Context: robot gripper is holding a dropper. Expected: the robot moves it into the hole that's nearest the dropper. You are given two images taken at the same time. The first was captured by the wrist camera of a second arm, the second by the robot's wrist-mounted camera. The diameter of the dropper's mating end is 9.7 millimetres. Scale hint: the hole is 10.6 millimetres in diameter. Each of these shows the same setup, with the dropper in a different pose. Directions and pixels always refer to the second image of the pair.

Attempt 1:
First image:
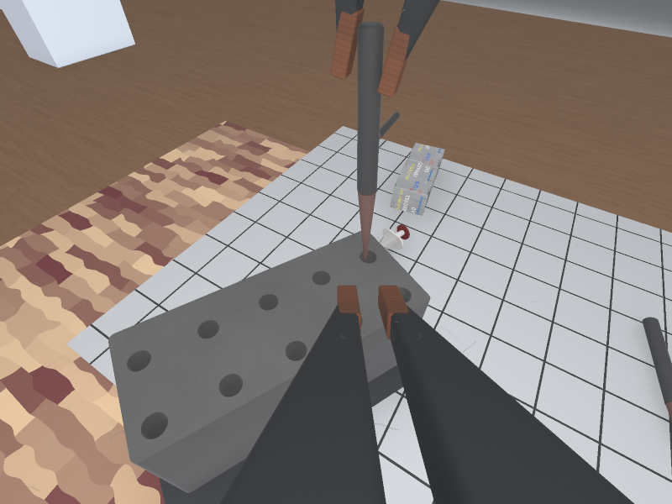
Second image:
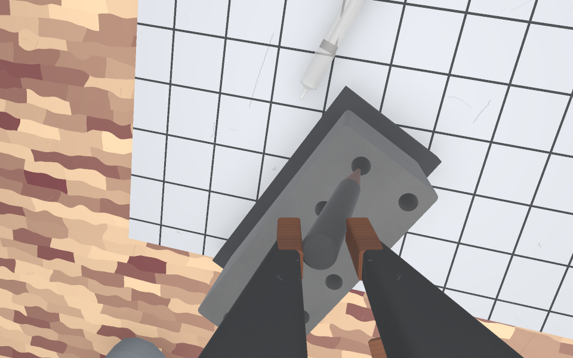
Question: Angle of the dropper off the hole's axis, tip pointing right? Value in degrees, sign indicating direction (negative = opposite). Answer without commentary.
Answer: 6

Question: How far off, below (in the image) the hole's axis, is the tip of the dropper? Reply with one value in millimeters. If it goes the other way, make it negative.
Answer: 2.2
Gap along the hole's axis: 0.3 mm

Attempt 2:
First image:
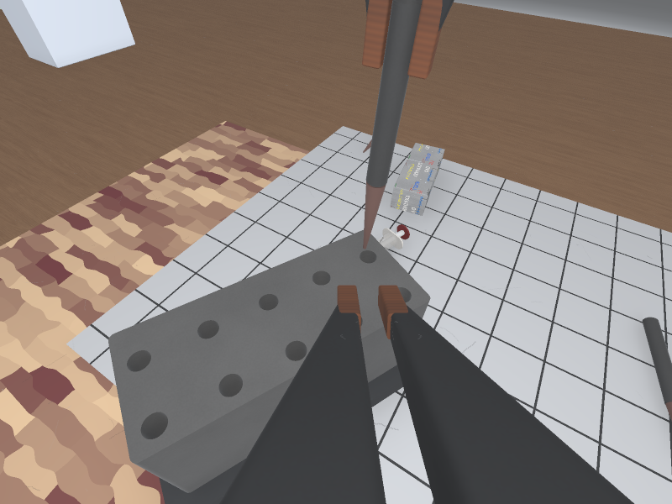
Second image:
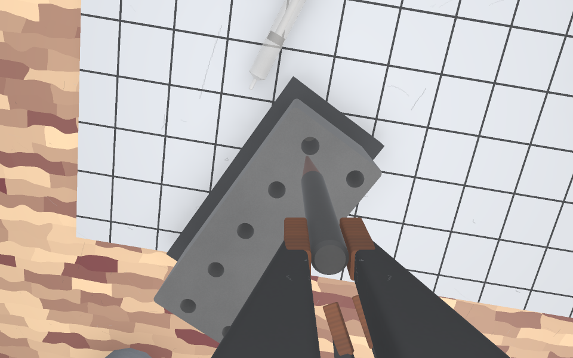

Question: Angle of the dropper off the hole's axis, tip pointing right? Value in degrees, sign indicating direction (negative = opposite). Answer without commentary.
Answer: -2

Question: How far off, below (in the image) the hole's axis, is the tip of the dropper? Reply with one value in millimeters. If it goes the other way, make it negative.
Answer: 4.4
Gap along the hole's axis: 11.3 mm
